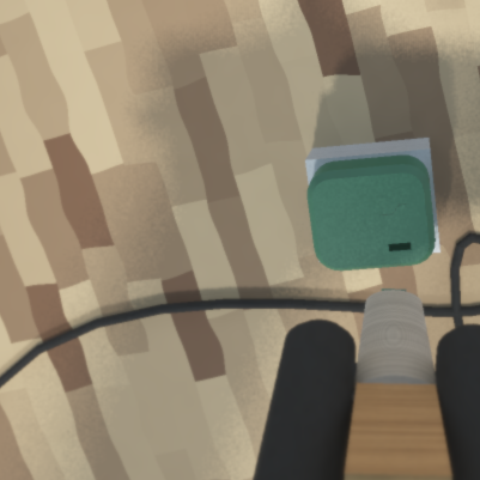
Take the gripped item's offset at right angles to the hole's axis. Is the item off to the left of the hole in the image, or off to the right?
It's off to the left.

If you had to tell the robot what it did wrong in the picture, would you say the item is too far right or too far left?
I'd say it's too far left.

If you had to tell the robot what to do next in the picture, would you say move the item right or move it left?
I'd say move it right.

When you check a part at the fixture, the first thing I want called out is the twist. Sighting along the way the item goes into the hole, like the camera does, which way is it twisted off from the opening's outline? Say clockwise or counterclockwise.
clockwise

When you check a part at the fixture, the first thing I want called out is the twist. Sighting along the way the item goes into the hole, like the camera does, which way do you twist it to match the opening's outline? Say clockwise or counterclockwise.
counterclockwise

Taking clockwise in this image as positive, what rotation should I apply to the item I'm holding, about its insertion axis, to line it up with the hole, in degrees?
-7°

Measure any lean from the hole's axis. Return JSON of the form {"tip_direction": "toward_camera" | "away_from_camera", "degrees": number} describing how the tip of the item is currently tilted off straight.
{"tip_direction": "away_from_camera", "degrees": 16}

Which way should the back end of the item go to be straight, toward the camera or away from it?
Away from the camera, by 16°.
